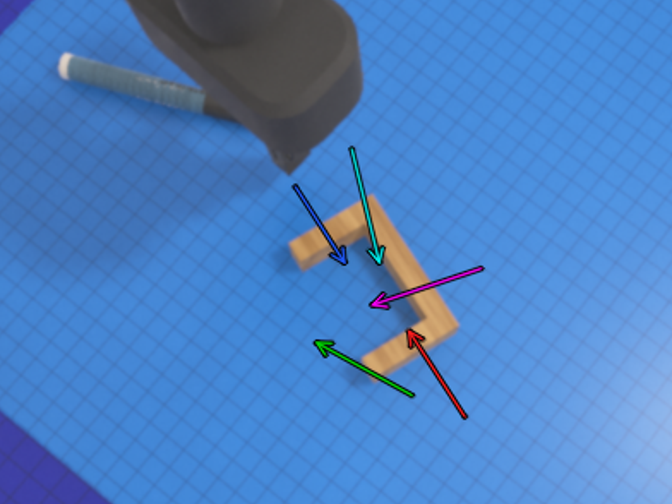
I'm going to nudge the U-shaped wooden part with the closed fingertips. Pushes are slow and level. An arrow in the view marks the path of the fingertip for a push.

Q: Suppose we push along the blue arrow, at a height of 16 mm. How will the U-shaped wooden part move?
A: It slides, and turns counterclockwise by about 15° (seen from above).
